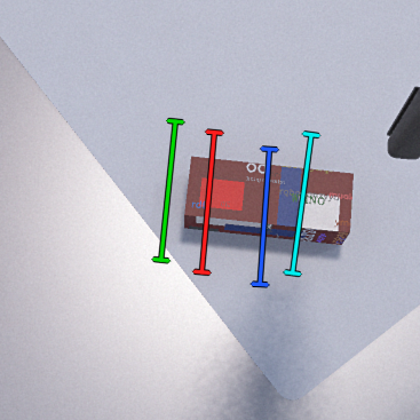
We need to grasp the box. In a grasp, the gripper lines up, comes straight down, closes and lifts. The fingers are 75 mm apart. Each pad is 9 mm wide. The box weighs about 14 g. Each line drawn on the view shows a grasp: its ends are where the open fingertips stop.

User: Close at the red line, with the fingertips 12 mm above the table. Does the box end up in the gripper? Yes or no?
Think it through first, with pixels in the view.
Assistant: Open fingertips: [201, 272] and [214, 132]
Way in: clear.
The fingers overlap it by 9 mm from their tips.
Width at the pads: 31 mm
Once gripped, the pads press on it head-on.
Weight: about 14 g
Center of mass: [267, 201], 30 mm horizontally from the middle of where it's gripped
The pads can hold that.
Answer: Yes
